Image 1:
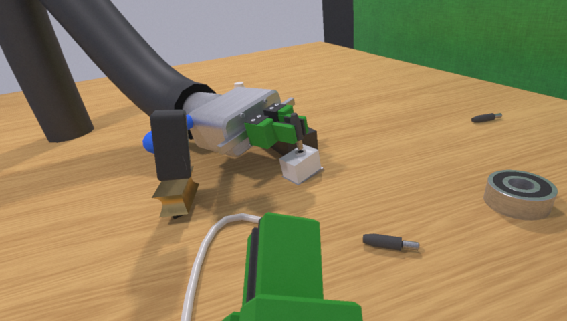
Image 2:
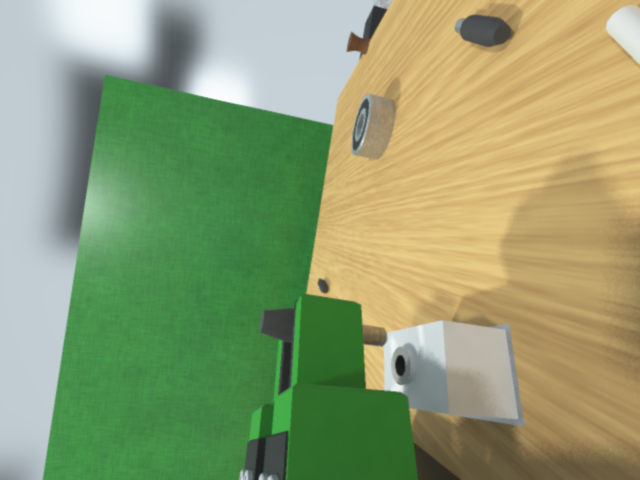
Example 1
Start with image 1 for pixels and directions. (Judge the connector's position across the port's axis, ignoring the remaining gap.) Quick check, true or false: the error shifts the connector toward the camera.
True
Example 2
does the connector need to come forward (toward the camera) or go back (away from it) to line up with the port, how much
back, 8.3 mm
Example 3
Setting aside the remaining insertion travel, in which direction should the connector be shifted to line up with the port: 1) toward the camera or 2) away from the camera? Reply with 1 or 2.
2
